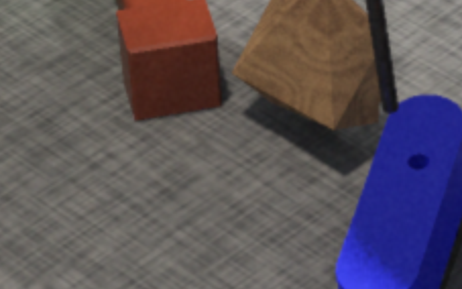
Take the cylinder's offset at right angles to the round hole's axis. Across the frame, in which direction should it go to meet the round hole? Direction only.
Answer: right
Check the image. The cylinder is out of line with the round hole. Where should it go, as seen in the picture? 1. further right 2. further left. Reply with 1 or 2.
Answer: 1
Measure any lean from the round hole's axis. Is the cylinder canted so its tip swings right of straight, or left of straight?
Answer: Right
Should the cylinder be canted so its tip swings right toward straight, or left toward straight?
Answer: Left
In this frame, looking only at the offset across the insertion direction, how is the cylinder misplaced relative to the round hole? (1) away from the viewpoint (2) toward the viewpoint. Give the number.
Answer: 2
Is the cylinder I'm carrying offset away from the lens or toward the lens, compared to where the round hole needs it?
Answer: It's offset toward the lens.
